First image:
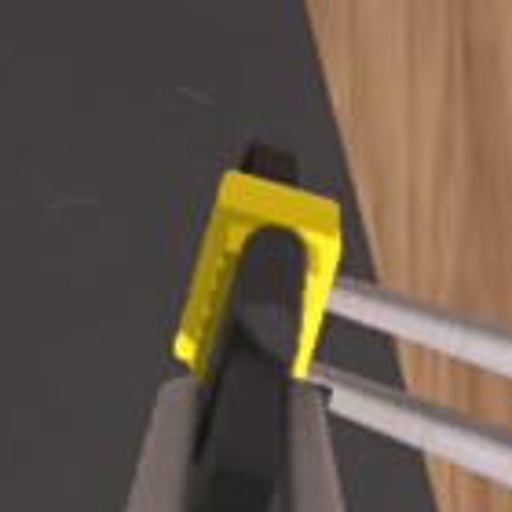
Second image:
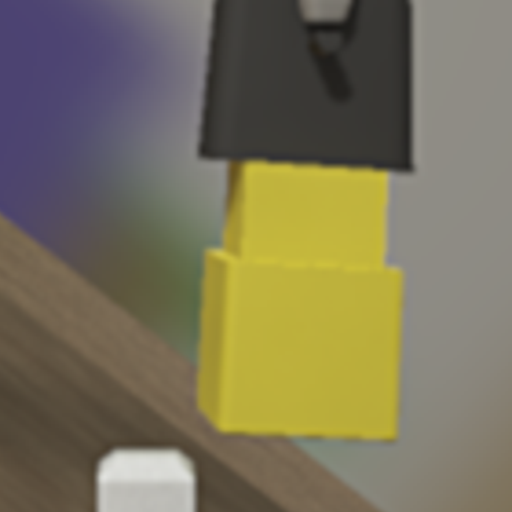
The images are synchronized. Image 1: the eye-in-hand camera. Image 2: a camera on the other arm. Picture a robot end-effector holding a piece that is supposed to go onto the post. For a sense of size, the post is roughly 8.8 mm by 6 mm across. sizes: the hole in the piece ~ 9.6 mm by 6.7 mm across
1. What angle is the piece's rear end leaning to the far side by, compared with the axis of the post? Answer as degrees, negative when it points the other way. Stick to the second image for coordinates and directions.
4
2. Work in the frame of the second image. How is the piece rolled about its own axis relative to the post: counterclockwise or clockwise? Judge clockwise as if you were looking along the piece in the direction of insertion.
Counterclockwise
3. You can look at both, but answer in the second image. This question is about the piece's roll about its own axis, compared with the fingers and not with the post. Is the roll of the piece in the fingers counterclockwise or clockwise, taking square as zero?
Clockwise
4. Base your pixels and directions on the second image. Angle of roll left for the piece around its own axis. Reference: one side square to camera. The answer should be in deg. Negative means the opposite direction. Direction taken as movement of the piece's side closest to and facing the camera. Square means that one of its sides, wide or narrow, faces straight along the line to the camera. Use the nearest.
-13
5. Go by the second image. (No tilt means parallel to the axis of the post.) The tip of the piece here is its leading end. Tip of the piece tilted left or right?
Left
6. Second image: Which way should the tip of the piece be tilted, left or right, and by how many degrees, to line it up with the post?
Right, 4 degrees
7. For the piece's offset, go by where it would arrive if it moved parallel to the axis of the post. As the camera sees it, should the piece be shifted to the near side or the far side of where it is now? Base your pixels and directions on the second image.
the near side
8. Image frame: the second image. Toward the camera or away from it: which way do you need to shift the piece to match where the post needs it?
Toward
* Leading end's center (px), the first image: [263, 253]
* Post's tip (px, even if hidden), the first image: [260, 372]
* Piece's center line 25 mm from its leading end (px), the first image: [253, 328]
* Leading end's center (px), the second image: [293, 423]
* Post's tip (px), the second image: [146, 455]
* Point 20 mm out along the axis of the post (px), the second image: [146, 241]
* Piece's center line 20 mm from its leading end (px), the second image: [302, 219]
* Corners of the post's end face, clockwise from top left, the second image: [115, 450], [176, 450], [177, 459], [115, 459]
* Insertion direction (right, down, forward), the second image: [0.00, 0.99, -0.10]
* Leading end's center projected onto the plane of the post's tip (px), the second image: [293, 438]
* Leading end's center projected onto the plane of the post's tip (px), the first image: [263, 249]
